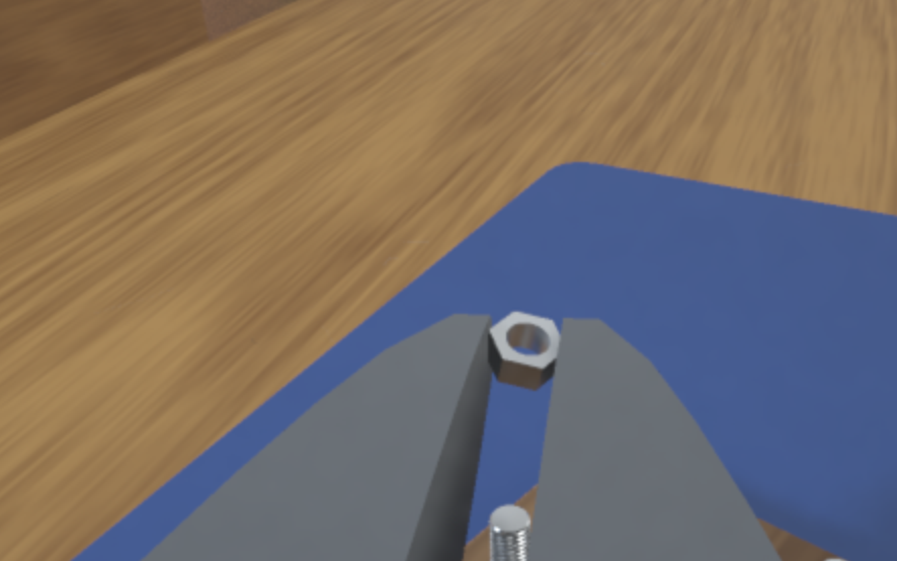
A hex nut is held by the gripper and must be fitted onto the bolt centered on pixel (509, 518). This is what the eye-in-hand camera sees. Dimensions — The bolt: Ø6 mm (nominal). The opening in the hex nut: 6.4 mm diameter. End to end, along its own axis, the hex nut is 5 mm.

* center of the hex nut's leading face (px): [521, 363]
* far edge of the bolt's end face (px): [509, 504]
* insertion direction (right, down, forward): [0.03, 0.82, 0.57]
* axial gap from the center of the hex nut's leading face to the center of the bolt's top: 18.6 mm
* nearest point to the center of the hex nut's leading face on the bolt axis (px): [507, 415]
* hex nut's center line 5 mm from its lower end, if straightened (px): [521, 334]
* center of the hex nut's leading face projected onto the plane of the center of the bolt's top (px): [523, 462]
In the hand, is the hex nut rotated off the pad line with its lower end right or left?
left
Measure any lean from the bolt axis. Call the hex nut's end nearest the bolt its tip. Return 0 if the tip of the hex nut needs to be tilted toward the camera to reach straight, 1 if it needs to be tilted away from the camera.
0
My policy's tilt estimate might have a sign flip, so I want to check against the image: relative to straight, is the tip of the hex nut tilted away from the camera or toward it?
The tip is tilted away from the camera.
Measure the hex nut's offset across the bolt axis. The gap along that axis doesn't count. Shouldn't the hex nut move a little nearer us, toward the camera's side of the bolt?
Yes
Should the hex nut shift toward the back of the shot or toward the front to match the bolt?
Toward the front
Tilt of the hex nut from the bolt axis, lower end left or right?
left
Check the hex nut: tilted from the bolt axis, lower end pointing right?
no
